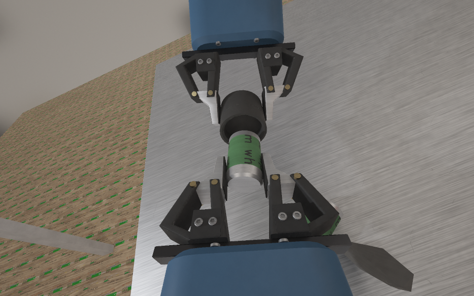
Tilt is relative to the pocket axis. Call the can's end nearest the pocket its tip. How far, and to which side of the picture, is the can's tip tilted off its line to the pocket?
4° to the right

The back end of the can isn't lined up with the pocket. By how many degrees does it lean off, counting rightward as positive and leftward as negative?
-4°

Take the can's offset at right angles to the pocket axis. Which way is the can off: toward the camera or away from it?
Away from the camera, 8 mm.

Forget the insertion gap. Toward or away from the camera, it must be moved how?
Toward the camera
